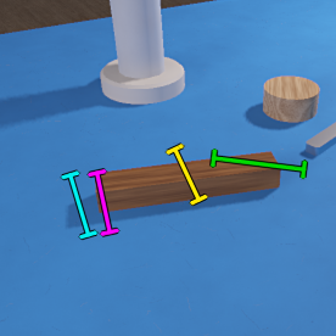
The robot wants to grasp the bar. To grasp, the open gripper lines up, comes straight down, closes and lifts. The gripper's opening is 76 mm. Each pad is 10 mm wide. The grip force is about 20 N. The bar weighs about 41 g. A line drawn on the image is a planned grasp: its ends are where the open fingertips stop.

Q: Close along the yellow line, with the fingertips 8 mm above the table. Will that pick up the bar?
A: Yes.
